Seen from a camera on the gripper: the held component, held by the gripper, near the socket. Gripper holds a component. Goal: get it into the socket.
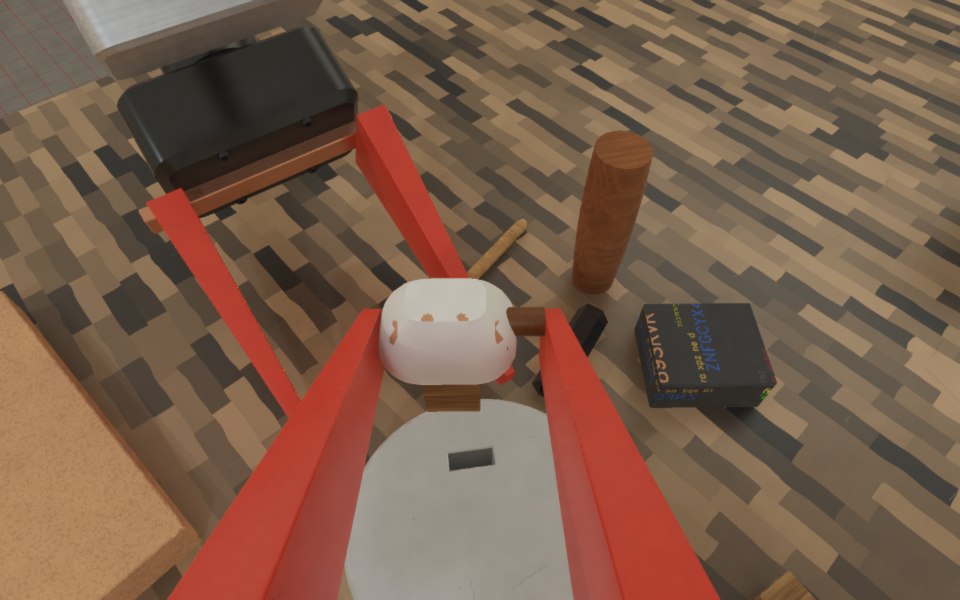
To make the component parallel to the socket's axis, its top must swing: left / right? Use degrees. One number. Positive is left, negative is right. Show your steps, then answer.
Tip at [453, 403]
30 mm back along its center line: [448, 336]
If it were straight, that would be at [449, 345]
The difference has a component of 0.8 px left
At about 4.25 px/mm, that's 0.8 / 4.25 = 0.2 mm
Its top leans asin(0.2 / 30) = 0° that way
Answer: 0
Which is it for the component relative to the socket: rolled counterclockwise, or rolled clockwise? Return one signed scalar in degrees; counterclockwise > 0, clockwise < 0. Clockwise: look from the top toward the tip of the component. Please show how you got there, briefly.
Across its tip, its midline runs from [428, 403] to [479, 403]
Matched to the socket, that would run from [428, 406] to [479, 400]
So it's rolled about 8° clockwise
Answer: -8
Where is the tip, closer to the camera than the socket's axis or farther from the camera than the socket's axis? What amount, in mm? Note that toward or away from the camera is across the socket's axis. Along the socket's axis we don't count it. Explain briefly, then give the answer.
Tip at [453, 403], socket at [471, 458]
Gap along the axis ≈ 43.8 mm
Pushed straight in, it lands at [458, 463]
Its miss has a component of 3.7 px closer to the camera
Scale that way ≈ 2.89 px/mm
Offset = 3.7 / 2.89 = 1.3 mm
Answer: 1.3 mm closer
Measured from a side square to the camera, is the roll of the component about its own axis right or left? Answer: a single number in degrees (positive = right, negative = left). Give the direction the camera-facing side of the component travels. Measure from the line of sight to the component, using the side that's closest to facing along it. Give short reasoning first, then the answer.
Across its tip, its midline runs from [428, 403] to [479, 403]
Square to the camera, that would run from [428, 405] to [479, 400]
So it's rolled about 5° left
Answer: -5
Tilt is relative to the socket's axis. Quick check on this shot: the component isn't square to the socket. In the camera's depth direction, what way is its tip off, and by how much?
Toward the camera, 5°
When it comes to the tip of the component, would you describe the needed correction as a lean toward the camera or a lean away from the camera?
Away
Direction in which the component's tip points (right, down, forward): [0.01, 0.66, 0.75]
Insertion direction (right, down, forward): [0.00, 0.59, 0.81]
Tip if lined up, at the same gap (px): [469, 398]
